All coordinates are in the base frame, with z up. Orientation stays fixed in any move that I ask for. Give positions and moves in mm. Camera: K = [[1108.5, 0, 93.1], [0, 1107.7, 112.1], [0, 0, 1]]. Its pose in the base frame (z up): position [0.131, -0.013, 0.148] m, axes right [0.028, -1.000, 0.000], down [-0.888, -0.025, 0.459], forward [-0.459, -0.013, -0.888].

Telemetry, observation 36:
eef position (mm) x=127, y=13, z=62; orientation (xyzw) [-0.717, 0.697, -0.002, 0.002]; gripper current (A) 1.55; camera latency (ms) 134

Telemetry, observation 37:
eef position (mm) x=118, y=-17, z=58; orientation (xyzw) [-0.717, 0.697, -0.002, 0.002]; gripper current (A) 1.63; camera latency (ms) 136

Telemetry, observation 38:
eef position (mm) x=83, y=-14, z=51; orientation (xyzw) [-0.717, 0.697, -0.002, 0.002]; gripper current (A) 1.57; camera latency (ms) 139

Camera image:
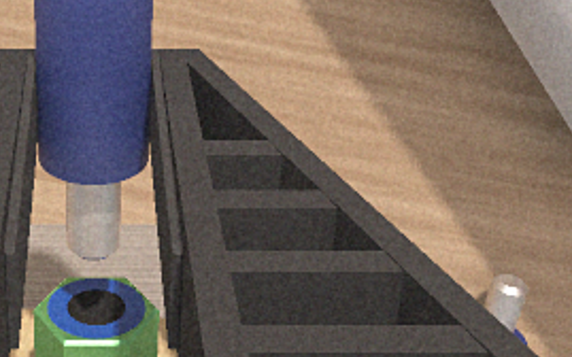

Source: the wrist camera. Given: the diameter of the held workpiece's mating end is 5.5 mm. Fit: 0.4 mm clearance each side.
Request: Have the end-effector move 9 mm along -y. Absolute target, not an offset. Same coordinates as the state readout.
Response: x=83, y=-23, z=51

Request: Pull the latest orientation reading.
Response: [-0.717, 0.697, -0.002, 0.002]

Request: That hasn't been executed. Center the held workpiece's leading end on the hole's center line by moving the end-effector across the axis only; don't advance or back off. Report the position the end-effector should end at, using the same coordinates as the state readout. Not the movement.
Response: x=83, y=-14, z=51
